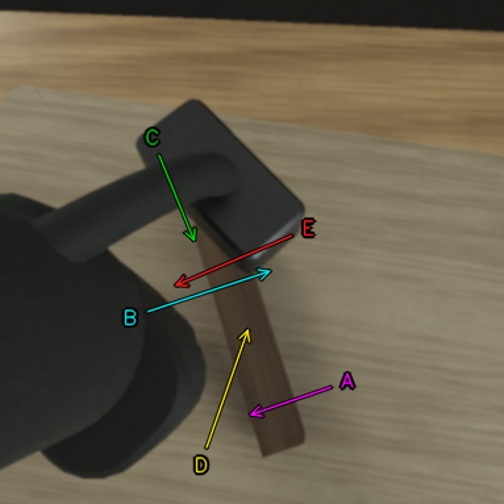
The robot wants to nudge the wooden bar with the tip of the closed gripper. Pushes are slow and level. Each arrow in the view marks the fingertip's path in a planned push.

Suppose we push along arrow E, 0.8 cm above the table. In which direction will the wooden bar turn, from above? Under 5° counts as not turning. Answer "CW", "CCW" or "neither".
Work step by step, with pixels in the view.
The push goes from [292, 235] to [176, 285].
In the view, it goes mostly left.
The center of mass is at [249, 331].
The push's line passes above the center of mass.
Pushing left, above the center of mass, turns it counterclockwise.
Answer: CCW
